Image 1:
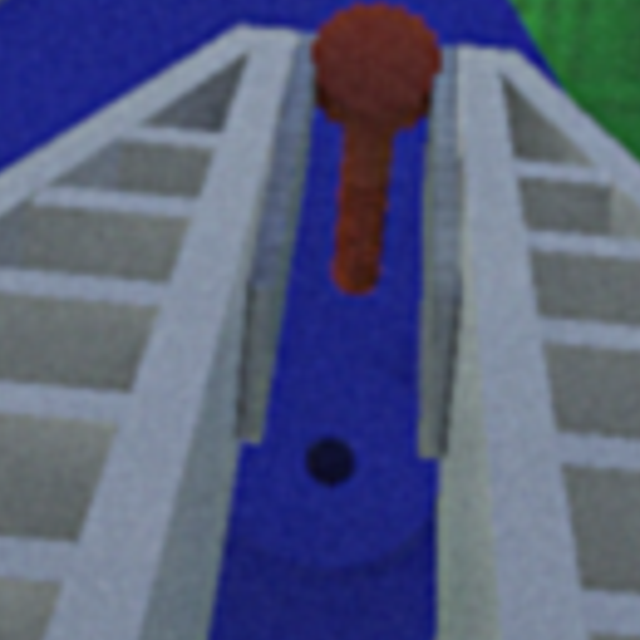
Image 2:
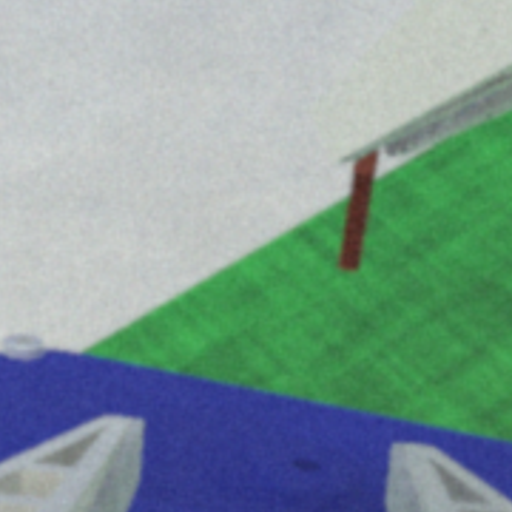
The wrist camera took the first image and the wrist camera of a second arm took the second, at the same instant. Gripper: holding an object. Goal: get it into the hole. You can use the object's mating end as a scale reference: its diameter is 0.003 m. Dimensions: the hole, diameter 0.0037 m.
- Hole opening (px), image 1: (331,459)
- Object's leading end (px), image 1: (356,275)
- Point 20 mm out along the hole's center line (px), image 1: (343,318)
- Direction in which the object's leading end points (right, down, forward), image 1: [-0.06, 0.63, 0.78]
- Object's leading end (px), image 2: (348,267)
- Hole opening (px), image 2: (306,463)
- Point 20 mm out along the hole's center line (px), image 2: (328,323)
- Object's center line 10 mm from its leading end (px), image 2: (361,190)
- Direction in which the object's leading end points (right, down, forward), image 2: [-0.14, 0.93, 0.34]
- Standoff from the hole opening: 27.8 mm
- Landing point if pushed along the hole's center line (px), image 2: (316,466)
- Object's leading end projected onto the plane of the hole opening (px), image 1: (337,477)
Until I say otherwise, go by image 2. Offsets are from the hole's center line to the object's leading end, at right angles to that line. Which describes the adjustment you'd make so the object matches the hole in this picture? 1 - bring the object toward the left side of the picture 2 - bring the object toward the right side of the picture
1
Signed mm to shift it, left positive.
1.3 mm
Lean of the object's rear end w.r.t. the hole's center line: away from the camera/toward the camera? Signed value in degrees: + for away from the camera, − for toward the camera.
0
